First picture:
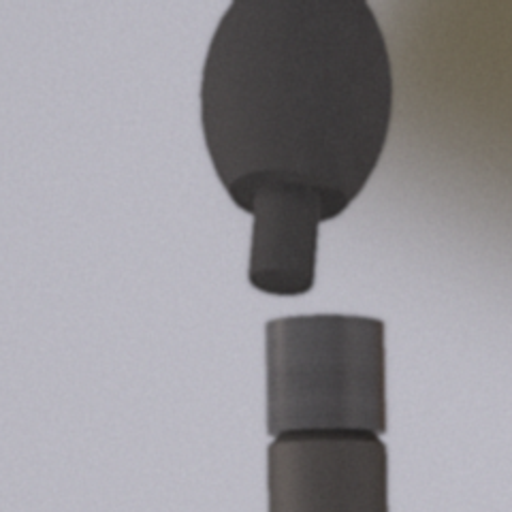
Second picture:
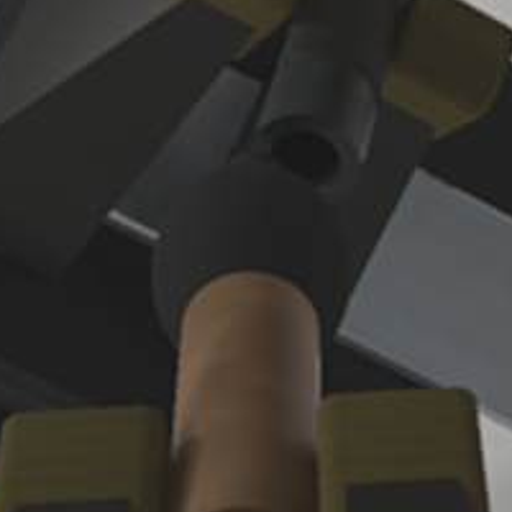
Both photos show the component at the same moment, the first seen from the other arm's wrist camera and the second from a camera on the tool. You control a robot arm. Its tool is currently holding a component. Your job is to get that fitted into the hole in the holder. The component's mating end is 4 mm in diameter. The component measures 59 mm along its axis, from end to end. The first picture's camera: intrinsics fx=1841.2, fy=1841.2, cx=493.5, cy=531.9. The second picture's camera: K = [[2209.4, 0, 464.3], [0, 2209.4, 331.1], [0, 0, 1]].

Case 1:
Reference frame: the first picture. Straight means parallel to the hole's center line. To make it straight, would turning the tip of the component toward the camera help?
No

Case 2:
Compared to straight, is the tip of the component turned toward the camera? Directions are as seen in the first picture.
Yes

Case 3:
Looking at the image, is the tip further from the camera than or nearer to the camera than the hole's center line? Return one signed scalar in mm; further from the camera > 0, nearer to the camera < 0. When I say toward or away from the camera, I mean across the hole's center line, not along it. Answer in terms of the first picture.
-1.1

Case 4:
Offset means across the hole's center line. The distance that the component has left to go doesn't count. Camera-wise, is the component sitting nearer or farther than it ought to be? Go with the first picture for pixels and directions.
nearer

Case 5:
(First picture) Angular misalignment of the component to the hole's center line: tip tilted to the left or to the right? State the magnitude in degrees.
Left, 5.3°
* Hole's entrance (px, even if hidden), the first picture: [324, 323]
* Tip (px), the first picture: [280, 283]
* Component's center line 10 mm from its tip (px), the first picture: [293, 131]
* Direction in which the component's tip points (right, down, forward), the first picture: [-0.04, 0.95, -0.30]
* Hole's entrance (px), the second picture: [305, 160]
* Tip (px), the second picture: [255, 177]
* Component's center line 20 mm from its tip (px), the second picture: [250, 337]
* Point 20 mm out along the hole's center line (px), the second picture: [243, 366]
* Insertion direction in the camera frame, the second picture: [0.12, -0.64, 0.75]
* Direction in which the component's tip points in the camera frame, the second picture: [-0.07, -0.50, 0.86]
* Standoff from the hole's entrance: 2.2 mm
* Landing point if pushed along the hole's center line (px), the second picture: [262, 156]
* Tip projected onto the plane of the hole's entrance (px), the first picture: [281, 321]
